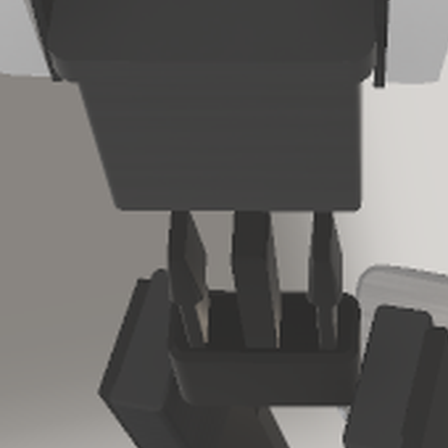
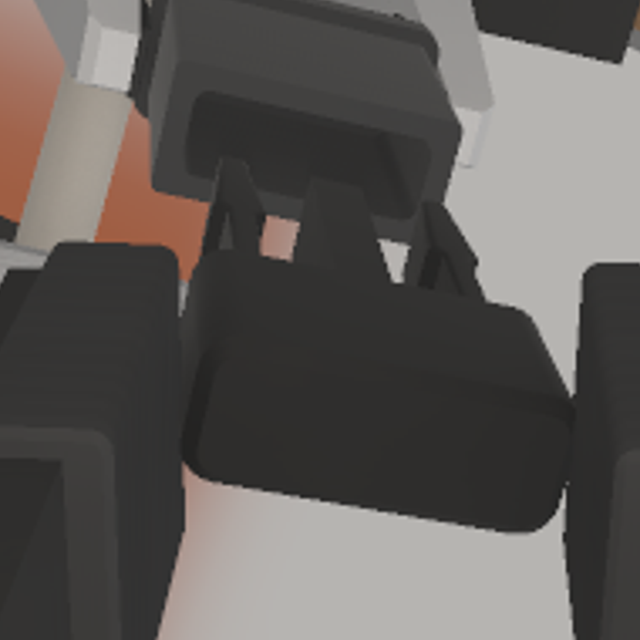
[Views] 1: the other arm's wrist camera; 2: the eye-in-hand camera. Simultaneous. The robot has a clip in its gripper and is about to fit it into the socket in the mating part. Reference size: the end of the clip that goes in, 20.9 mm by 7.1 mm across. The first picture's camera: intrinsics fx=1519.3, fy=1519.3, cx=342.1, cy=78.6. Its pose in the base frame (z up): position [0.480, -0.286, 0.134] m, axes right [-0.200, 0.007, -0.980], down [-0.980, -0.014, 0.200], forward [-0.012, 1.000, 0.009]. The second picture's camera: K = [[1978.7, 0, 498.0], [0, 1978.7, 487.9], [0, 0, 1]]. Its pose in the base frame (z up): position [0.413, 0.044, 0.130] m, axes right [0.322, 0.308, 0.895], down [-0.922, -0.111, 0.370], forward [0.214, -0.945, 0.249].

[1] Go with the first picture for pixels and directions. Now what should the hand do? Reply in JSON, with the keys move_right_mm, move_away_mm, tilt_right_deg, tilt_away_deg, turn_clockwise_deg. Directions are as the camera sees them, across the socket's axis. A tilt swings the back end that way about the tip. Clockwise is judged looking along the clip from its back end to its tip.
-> {"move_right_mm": 0.1, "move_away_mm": 0.0, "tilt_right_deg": 0, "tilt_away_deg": -1, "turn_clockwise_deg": 0}
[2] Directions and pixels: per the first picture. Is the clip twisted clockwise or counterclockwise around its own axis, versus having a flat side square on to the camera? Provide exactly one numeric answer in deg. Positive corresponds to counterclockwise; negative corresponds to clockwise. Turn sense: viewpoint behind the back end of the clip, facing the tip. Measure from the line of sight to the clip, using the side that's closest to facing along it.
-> +11
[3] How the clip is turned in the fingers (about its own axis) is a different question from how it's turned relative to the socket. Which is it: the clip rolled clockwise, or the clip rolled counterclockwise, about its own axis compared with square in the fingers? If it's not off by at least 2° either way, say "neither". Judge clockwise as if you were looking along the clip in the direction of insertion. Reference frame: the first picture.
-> Clockwise
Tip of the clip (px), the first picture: (250, 233)
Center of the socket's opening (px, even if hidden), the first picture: (240, 160)
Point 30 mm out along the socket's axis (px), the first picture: (259, 284)
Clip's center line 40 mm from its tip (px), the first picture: (270, 367)
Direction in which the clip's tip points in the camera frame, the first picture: [-0.02, -0.54, -0.84]
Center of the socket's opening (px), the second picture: (308, 157)
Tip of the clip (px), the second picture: (325, 220)
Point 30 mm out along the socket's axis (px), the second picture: (339, 280)
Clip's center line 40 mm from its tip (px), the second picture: (381, 427)
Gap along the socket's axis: 16 mm
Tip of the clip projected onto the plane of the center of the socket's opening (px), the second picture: (309, 158)
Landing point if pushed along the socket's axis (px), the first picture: (239, 161)
